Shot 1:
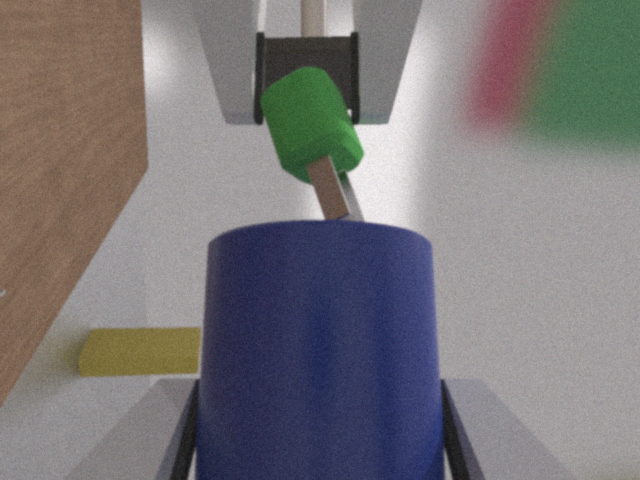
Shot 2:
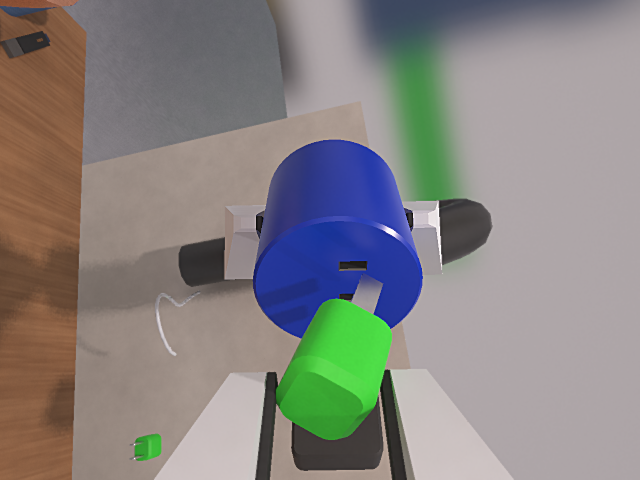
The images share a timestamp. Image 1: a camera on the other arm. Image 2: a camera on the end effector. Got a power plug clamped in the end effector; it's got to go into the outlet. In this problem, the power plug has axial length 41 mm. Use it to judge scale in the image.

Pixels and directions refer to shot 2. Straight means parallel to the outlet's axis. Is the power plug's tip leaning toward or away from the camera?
It's leaning away from the camera.
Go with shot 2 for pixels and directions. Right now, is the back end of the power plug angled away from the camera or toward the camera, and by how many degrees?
Toward the camera, 7 degrees
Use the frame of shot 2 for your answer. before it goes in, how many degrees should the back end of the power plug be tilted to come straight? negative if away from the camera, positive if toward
-7°
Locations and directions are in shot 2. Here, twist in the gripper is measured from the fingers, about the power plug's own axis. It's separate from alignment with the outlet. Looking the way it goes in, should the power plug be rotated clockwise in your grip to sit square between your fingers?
No
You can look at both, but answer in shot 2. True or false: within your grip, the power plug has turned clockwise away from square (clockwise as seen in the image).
True
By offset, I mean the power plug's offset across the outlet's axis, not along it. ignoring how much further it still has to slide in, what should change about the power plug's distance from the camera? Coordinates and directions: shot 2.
make it farther
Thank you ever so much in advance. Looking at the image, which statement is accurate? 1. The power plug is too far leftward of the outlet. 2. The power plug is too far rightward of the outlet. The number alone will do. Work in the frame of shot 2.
2
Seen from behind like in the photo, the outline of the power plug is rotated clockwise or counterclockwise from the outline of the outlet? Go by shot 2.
clockwise
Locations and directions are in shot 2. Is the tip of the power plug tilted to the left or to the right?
The tip is tilted to the right.
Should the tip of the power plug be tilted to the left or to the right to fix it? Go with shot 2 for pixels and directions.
The tip should be tilted to the left.
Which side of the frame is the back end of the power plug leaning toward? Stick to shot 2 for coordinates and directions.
Left
